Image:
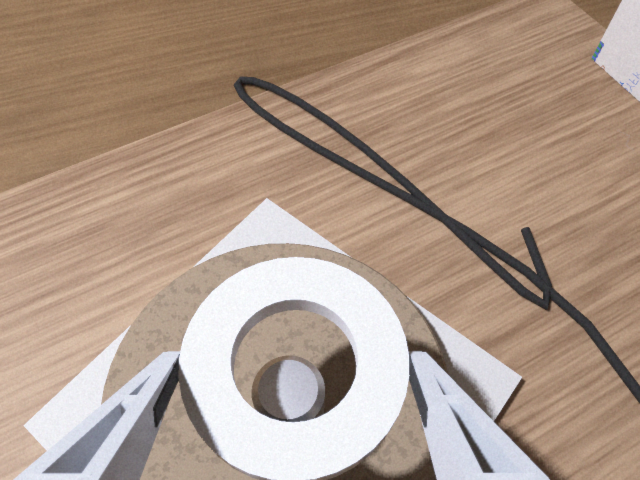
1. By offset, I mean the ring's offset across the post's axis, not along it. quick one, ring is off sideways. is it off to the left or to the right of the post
to the right

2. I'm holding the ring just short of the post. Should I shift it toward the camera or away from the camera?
I should shift it toward the camera.

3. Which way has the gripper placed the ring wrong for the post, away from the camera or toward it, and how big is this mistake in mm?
Away from the camera, 1.7 mm.

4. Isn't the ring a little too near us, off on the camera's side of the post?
No
